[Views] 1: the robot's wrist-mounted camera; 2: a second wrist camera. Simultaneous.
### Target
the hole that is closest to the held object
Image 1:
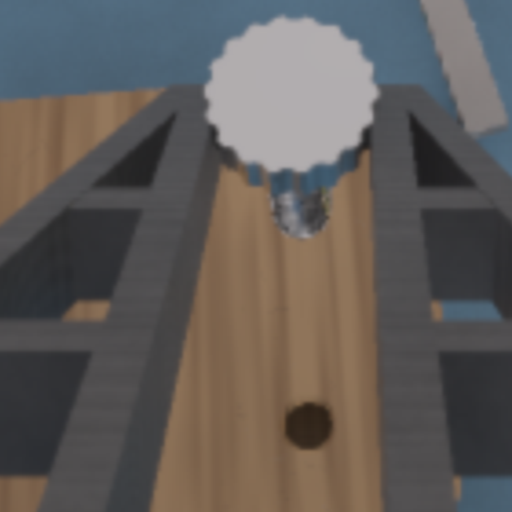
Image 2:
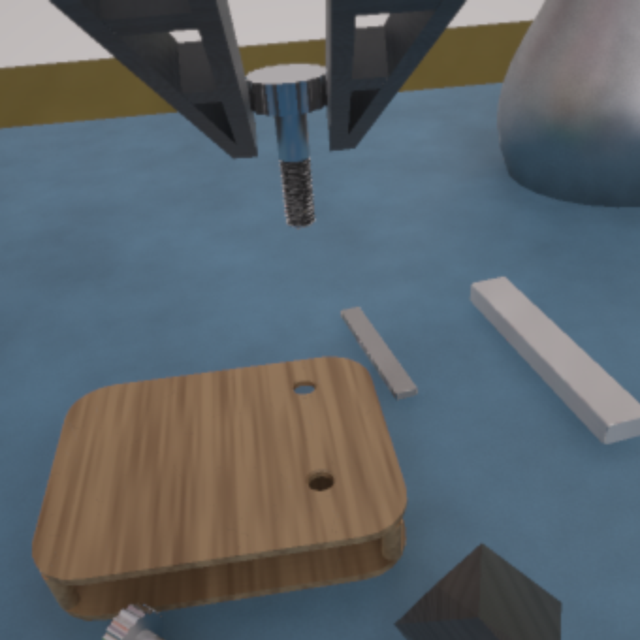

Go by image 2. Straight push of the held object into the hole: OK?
No. Shift the held object 1.2 mm left and 6.5 mm closer to the camera. Then push it straight in.
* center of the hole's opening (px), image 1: [308, 423]
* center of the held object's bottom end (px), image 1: [301, 211]
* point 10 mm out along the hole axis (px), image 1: [306, 407]
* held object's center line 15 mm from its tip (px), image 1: [296, 149]
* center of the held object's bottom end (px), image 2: [300, 222]
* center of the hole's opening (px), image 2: [320, 479]
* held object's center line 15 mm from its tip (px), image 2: [293, 142]
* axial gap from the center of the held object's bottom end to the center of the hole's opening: 66.4 mm
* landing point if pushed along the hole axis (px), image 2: [323, 461]
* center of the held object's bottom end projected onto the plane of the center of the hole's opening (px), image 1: [316, 376]
